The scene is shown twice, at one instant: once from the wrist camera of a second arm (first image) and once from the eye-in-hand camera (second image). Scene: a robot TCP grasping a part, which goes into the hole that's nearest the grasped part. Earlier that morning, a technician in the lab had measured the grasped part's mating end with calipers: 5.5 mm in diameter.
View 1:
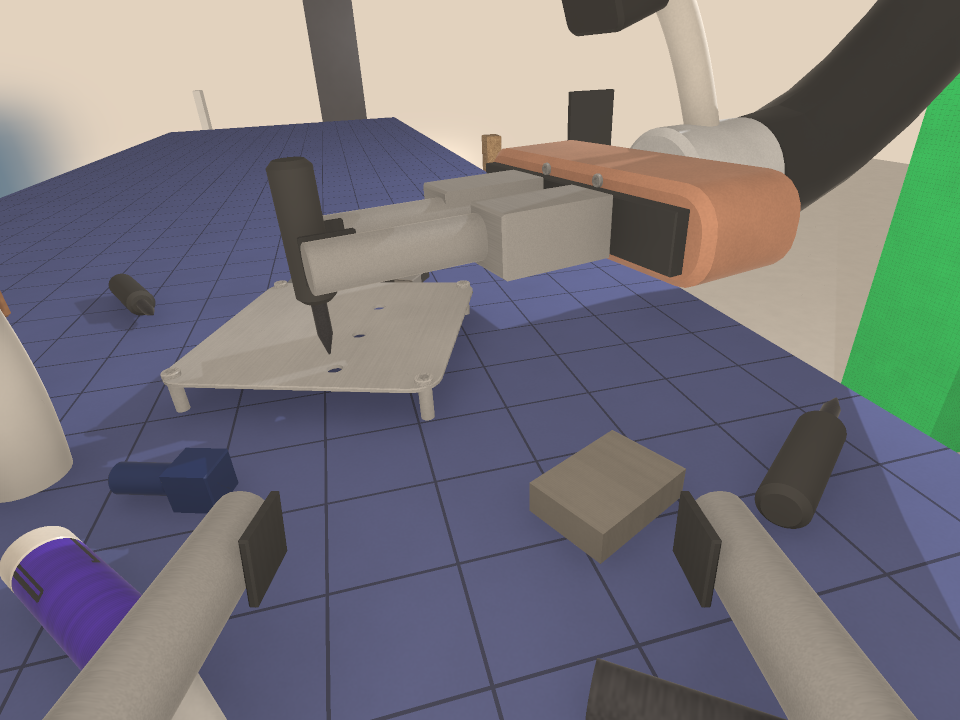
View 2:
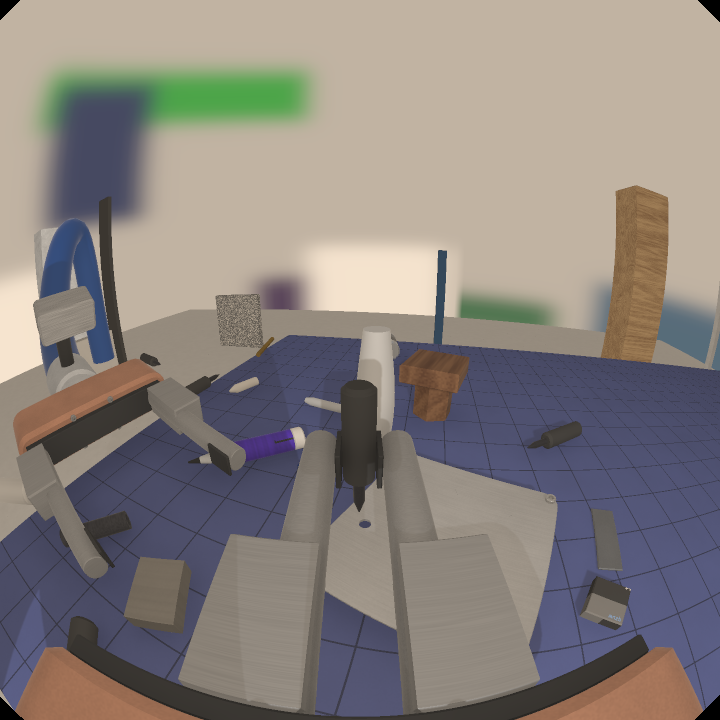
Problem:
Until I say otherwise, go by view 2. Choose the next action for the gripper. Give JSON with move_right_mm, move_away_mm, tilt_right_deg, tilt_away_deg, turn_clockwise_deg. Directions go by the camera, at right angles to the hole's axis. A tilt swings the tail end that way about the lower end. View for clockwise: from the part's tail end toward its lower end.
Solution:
{"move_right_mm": 2.9, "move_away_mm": -1.2, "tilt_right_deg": 0, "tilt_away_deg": -1, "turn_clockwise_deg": 0}
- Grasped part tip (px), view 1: x=329, y=353
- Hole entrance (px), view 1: x=334, y=368
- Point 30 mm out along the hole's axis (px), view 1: x=320, y=294
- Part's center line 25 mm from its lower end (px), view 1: x=315, y=289
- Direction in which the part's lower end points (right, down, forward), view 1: [0.06, 0.88, 0.48]
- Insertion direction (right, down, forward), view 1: [0.04, 0.88, 0.47]
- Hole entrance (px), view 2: x=365, y=523
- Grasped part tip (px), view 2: x=359, y=511
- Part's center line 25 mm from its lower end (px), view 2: x=359, y=473
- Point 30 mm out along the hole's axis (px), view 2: x=365, y=480
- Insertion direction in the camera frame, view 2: [0.00, 0.94, 0.33]
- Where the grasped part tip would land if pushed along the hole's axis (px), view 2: x=359, y=521
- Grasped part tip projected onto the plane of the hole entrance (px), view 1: x=333, y=372
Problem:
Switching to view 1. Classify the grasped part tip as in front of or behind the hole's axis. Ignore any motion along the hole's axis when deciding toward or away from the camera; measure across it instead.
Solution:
In front
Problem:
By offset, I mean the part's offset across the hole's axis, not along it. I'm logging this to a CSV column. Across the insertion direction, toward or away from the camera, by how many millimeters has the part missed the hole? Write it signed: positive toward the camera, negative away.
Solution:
3.0
